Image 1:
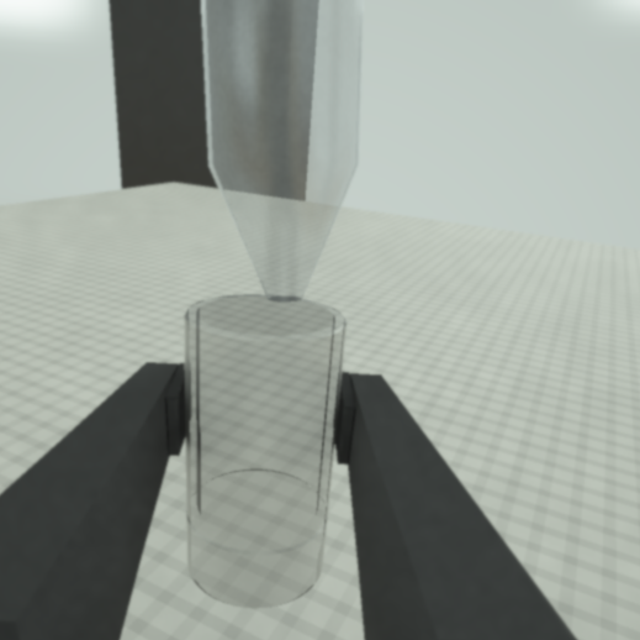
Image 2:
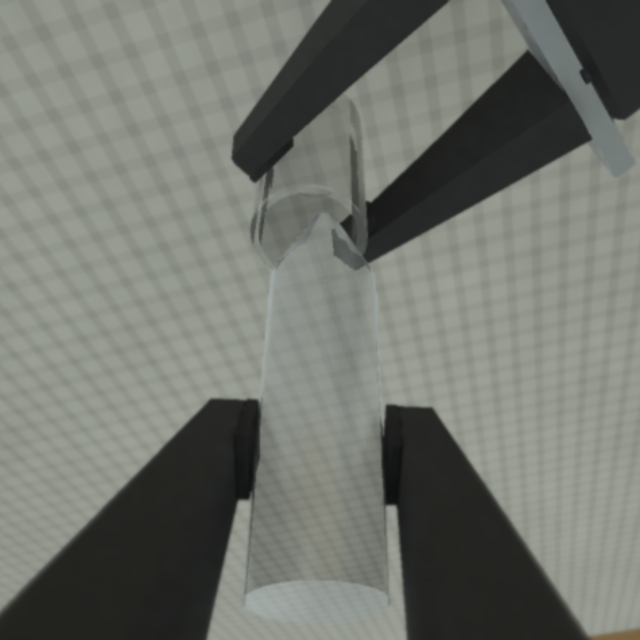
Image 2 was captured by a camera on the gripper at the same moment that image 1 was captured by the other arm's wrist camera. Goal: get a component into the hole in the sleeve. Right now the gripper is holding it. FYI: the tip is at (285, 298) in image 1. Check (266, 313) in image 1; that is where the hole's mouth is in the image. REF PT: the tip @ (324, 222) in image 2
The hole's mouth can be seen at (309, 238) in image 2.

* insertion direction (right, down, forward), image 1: [-0.06, 0.93, 0.37]
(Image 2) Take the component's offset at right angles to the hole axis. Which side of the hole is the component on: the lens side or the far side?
the lens side
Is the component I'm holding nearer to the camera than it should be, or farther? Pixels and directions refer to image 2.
It's nearer than it should be.
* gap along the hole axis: 4.9 mm
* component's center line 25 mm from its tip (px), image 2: (322, 303)
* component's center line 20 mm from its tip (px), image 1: (283, 163)
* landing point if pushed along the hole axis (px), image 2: (324, 210)
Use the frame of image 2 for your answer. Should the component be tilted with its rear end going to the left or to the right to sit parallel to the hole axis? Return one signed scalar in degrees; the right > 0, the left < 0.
0
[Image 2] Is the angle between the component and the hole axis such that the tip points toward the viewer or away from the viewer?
toward
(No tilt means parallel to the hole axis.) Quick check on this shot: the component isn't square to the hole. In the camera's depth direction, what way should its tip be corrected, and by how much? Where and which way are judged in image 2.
Away from the camera, 5°
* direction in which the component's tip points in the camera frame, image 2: [-0.01, -0.83, 0.56]
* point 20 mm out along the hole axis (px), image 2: (306, 292)
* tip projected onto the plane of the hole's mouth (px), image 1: (283, 328)
